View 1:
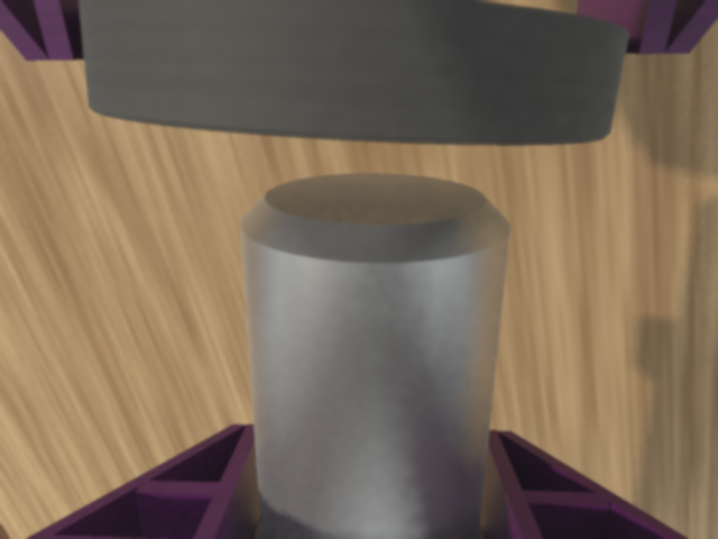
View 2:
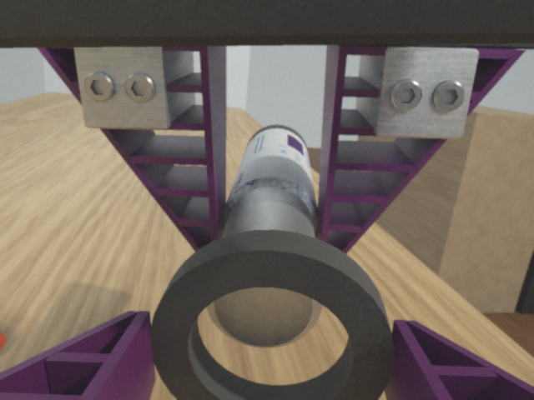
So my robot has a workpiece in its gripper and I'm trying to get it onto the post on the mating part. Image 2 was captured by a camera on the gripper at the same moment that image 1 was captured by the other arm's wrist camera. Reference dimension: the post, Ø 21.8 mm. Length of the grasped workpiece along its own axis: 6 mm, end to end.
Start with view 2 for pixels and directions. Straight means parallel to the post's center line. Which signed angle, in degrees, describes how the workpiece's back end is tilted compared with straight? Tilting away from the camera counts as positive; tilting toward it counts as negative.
+3°
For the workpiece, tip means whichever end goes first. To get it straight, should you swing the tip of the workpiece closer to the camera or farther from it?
farther
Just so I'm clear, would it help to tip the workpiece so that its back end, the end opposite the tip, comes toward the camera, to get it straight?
Yes
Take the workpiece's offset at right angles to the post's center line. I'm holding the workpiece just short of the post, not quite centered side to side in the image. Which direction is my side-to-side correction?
Leftward.
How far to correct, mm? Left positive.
2 mm
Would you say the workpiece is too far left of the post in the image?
No
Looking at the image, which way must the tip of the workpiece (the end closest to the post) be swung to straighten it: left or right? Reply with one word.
left
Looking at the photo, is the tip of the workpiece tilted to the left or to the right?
To the right.
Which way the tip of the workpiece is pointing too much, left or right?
It points too much to the right.
